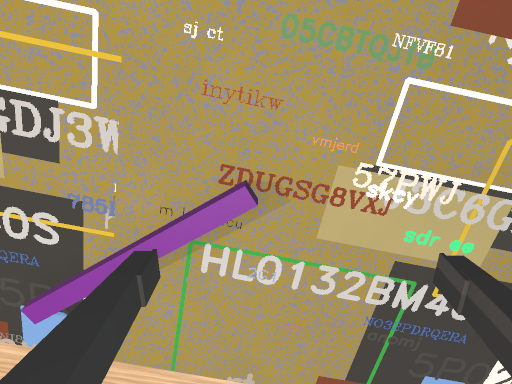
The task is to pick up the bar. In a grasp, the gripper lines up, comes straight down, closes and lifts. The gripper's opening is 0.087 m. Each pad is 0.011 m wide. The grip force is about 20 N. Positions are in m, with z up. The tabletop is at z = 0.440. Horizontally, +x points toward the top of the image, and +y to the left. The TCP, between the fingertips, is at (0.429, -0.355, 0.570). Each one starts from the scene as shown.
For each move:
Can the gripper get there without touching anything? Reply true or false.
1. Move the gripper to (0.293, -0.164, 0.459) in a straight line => true
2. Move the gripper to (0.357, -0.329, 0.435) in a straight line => false
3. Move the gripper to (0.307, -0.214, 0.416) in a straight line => false
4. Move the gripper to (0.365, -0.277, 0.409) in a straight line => false
